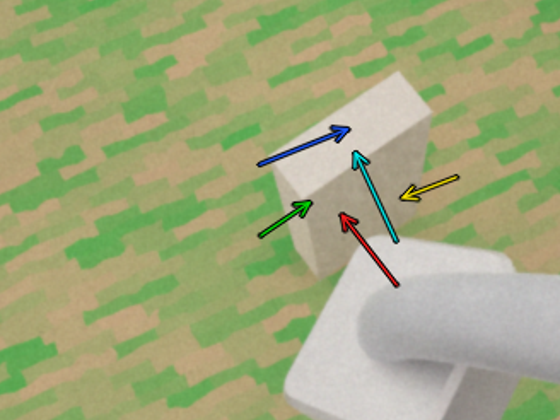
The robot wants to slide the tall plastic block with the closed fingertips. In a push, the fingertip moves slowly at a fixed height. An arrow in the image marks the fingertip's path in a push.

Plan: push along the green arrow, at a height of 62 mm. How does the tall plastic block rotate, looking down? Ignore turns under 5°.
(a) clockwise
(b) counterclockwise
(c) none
c
